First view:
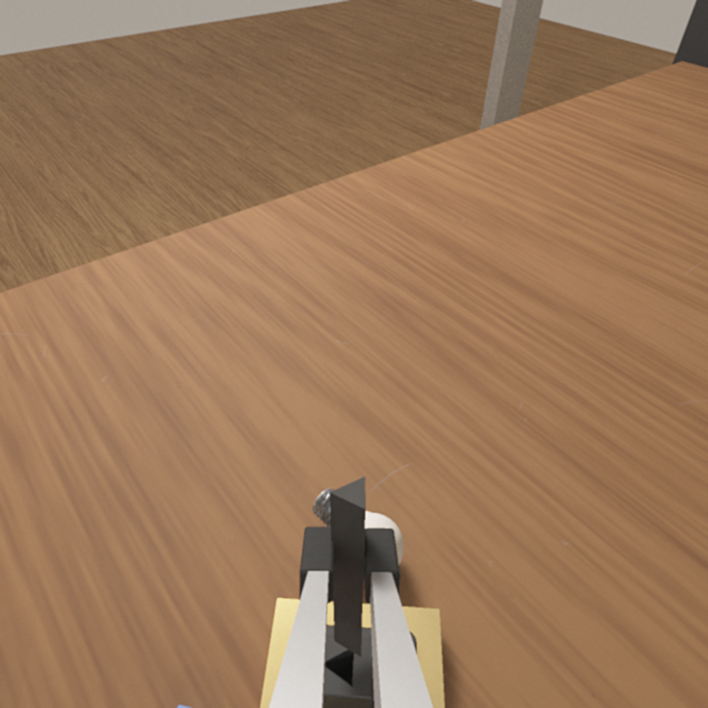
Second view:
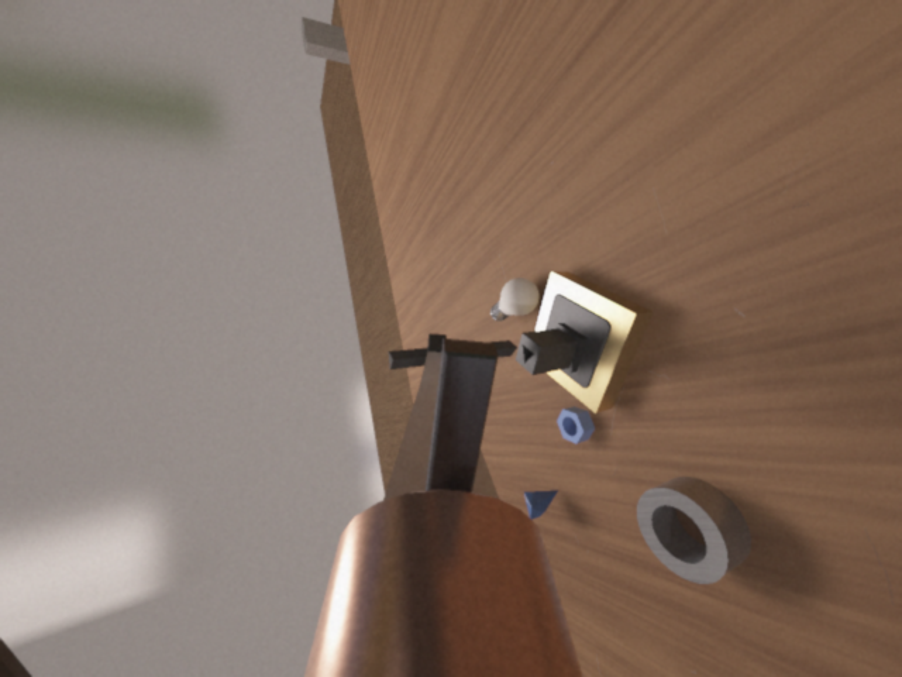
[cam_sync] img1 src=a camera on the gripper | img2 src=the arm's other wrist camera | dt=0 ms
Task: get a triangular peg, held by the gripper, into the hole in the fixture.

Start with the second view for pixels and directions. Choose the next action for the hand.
Tilt the triangular peg's rear end 2° down in the image and 5° closer to the camera, pivoting on its tip. Twist it 3° clockwise, as seen from its rear end. Shift the triangular peg 4 mm down in the image and 2 mm closer to the camera. Then guide it straight in.
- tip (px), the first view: (352,641)
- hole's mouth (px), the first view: (342,665)
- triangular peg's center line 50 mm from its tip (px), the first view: (353,539)
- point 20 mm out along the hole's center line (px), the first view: (343,639)
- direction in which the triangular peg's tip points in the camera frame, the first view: [-0.01, 0.79, 0.61]
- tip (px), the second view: (512,347)
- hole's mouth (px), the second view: (527,353)
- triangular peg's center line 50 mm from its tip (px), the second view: (425,356)
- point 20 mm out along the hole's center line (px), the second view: (496,358)
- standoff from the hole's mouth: 7 mm
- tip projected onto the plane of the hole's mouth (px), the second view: (523,346)
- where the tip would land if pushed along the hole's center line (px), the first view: (351,650)
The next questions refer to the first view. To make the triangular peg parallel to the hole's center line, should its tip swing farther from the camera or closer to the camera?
farther
